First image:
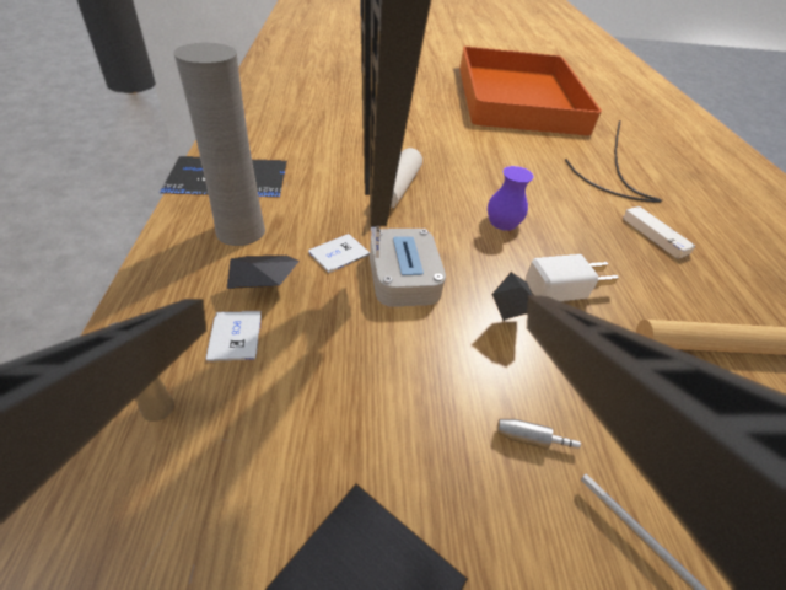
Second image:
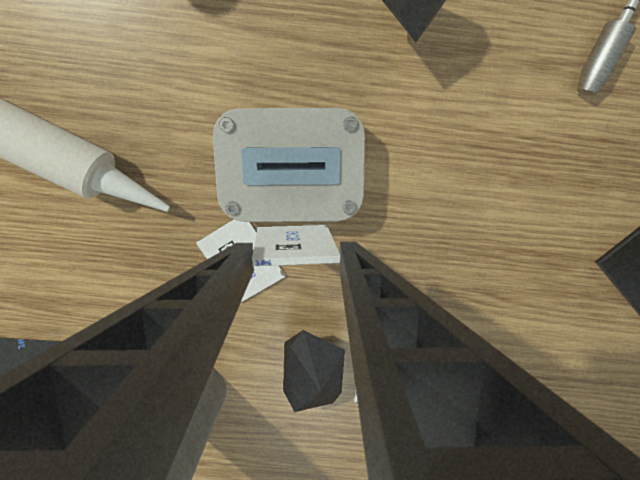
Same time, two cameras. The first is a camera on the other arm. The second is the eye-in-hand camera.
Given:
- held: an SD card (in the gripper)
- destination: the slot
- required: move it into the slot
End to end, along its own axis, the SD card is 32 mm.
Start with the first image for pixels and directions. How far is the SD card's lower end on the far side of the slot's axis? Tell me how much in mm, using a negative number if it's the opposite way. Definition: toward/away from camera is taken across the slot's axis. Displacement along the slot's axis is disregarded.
-5
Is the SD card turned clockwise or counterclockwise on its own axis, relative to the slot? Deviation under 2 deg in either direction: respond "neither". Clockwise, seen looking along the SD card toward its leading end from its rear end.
neither
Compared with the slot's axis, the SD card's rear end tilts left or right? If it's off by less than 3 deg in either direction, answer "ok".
ok
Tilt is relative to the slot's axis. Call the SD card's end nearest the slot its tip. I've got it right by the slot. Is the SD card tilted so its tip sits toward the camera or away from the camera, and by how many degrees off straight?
Tip away from the camera, 6°
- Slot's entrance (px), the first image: (407, 254)
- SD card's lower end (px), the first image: (374, 243)
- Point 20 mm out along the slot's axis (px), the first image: (411, 227)
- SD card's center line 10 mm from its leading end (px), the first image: (375, 230)
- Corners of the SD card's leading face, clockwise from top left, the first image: (370, 229), (374, 229), (379, 258), (375, 258)
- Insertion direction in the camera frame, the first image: [-0.08, 0.70, 0.71]
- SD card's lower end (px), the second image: (292, 228)
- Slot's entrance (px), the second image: (291, 166)
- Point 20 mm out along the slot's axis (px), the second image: (286, 171)
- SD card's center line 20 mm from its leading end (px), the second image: (294, 247)
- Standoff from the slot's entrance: 10 mm
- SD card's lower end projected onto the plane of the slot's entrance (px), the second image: (294, 222)
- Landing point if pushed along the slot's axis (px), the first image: (374, 256)
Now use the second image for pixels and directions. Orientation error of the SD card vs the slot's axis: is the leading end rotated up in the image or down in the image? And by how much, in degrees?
3 deg up
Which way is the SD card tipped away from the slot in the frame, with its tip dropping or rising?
rising
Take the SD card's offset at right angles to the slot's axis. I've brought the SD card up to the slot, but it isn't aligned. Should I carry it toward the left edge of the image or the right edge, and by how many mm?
The left edge, 1 mm
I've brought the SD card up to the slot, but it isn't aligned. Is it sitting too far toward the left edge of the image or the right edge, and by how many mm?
The right edge, 1 mm
